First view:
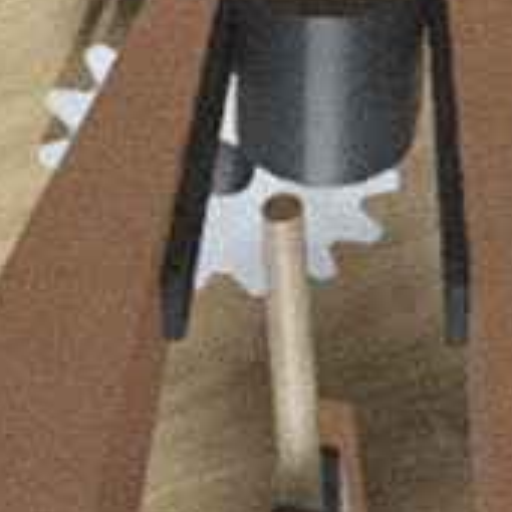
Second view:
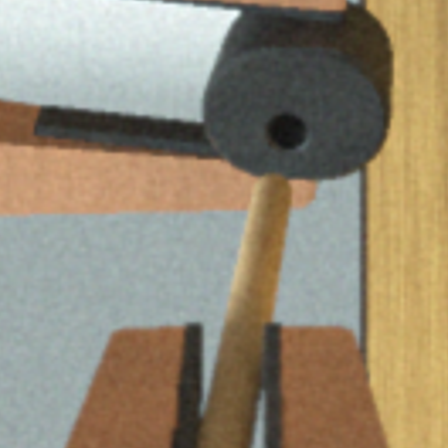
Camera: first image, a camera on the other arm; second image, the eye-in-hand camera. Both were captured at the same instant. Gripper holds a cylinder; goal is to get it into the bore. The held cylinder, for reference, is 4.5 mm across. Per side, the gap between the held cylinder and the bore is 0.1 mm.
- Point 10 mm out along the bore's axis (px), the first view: (306, 206)

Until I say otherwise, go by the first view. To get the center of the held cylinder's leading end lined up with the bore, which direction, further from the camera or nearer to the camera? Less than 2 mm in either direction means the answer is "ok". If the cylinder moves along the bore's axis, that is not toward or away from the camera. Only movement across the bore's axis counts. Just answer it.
ok
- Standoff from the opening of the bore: 9.8 mm
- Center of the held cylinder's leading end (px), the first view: (281, 207)
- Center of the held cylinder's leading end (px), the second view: (273, 191)
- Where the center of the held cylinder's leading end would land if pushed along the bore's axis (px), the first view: (283, 121)
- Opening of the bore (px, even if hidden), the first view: (308, 120)
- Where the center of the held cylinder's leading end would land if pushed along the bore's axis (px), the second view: (281, 151)
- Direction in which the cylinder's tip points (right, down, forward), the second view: [0.09, -0.26, 0.96]

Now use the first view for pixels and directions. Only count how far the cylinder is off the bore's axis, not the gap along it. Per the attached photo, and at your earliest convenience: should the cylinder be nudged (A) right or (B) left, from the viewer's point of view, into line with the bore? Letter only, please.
A

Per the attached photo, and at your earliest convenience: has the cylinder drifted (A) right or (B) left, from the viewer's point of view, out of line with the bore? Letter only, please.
B
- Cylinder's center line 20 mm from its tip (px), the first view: (293, 369)
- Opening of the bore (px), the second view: (287, 133)
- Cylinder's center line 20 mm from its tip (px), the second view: (256, 280)
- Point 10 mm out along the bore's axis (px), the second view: (279, 174)
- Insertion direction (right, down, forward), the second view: [0.12, -0.33, 0.94]

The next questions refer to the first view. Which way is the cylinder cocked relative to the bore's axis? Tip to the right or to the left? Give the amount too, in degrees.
4 deg left

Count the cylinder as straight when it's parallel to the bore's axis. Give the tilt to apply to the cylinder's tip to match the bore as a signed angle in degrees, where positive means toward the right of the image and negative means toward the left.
+4°
